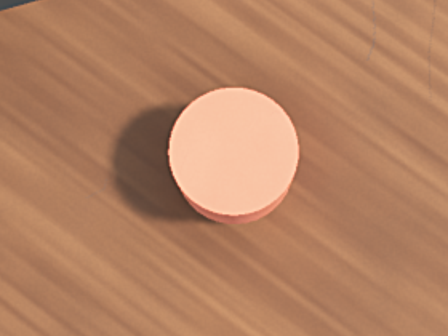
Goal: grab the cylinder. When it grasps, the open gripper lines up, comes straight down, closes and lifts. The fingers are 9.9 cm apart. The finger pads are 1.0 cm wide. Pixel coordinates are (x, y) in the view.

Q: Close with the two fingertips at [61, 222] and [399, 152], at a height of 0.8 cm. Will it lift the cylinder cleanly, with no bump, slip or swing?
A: Yes.
